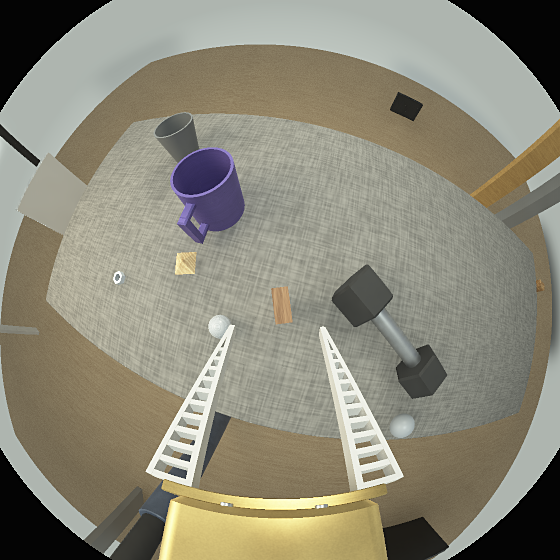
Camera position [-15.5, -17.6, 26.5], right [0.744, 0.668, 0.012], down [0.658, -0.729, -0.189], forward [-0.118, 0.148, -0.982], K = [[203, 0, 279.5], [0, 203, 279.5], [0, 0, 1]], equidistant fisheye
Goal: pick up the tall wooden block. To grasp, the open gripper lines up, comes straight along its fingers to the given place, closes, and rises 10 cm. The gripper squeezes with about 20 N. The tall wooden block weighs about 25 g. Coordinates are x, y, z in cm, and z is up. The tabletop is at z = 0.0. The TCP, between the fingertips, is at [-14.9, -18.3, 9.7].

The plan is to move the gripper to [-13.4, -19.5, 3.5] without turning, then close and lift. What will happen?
The fingers miss it, and close on air.
